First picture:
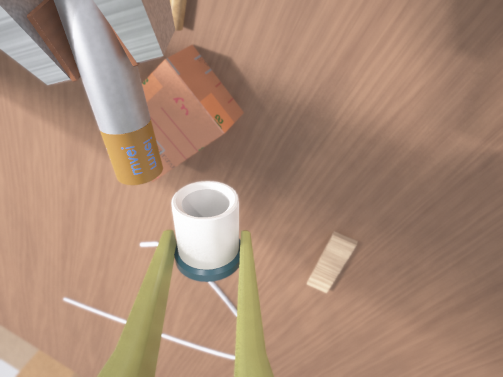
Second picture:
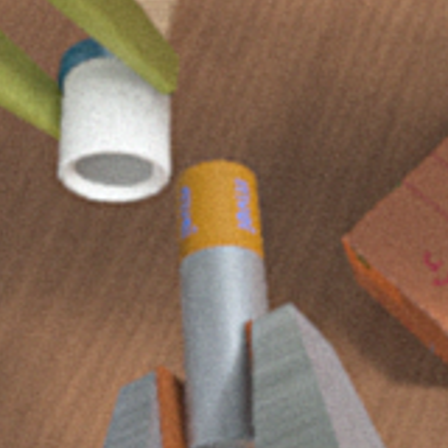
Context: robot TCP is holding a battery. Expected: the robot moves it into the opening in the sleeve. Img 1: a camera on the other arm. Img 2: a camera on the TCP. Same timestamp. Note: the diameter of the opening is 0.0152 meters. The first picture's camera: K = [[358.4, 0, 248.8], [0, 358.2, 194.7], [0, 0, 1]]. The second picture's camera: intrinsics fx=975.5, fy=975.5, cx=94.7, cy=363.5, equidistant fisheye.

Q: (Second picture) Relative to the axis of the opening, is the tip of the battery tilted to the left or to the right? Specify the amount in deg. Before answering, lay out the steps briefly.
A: Tip at (215, 182)
30 mm back along its center line: (226, 336)
If it were straight, that would be at (216, 341)
The difference has a component of 8.5 px to the right
At about 6.04 px/mm, that's 8.5 / 6.04 = 1.4 mm
Its tail end leans asin(1.4 / 30) = 3° that way, so its tip points to the left
Answer: 3° left

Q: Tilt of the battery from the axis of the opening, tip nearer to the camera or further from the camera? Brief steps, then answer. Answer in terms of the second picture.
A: If it were straight, the battery would be seen about 61° from end-on
It's seen about 57° from end-on
Its tail end leans 61 - 57 = 4° nearer to the camera, so its tip points further from the camera
Answer: further

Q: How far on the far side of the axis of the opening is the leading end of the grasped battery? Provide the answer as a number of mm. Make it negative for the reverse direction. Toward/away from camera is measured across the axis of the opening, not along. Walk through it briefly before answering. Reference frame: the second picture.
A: The second picture: tip at (215, 182), opening at (113, 176)
The first picture: tip at (140, 172), opening at (205, 198)
Let g be the gap along the axis, d the offset away from the second picture's camera, and s the offset to the right in the second picture
s ≈ 18.7 mm
In the second picture it looks 0.2 mm out along the axis: 0.87 g + 0.49 d - 0.03 s = 0.2
In the first picture it looks -19.6 mm across the axis (right is positive): 0.75 d - 0.66 s = -19.6
Solving: g = 6.3 mm, d = -9.7 mm
Answer: -9.7

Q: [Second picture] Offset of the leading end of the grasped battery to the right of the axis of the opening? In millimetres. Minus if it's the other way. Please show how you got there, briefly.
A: Tip at (215, 182), opening at (113, 176)
Gap along the axis ≈ 6.2 mm
Pushed straight in, it lands at (214, 152)
Its miss has a component of 100.9 px to the right
Scale that way ≈ 5.41 px/mm
Offset = 100.9 / 5.41 = 18.7 mm
Answer: 18.7
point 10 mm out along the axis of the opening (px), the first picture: (203, 171)
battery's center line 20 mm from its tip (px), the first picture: (122, 113)
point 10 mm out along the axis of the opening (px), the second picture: (112, 223)
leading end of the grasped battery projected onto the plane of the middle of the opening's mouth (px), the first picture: (143, 189)

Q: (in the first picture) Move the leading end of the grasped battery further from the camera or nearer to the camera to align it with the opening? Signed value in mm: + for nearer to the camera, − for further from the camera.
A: 9.6
